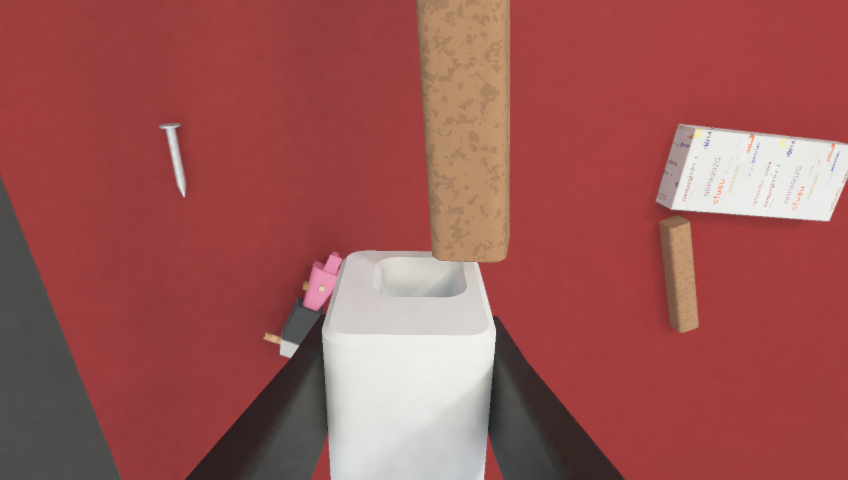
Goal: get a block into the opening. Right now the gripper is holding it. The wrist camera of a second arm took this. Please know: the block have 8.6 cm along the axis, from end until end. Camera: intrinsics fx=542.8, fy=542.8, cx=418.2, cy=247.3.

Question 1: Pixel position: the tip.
[471, 246]
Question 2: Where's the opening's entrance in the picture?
[419, 275]
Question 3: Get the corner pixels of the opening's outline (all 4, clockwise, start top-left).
[382, 259], [455, 260], [461, 294], [378, 293]
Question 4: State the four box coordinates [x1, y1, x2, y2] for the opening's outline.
[378, 259, 461, 294]
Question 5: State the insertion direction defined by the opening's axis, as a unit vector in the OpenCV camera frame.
[-0.02, 0.92, 0.39]
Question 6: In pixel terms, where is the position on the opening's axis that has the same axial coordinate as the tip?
[420, 241]
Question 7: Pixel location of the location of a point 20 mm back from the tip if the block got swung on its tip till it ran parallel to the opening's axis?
[477, 154]
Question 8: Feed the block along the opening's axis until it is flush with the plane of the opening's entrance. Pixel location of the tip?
[469, 280]
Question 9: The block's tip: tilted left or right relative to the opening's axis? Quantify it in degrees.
right, 4.7 degrees
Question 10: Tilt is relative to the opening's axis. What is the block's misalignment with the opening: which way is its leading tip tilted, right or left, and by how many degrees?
Right, 4.7 degrees
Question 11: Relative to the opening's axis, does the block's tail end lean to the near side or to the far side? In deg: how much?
near side, 2.7 degrees
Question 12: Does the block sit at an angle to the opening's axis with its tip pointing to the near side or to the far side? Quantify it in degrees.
far side, 2.7 degrees
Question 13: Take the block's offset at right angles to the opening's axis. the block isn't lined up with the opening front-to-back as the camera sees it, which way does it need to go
back, away from the camera
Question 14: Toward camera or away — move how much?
2 mm away from the camera.
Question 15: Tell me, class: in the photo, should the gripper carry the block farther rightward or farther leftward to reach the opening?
It should carry it farther leftward.
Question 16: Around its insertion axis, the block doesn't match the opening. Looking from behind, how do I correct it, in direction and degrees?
Counter-clockwise by 12.6°
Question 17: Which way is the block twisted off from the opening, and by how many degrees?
Clockwise, 12.6°
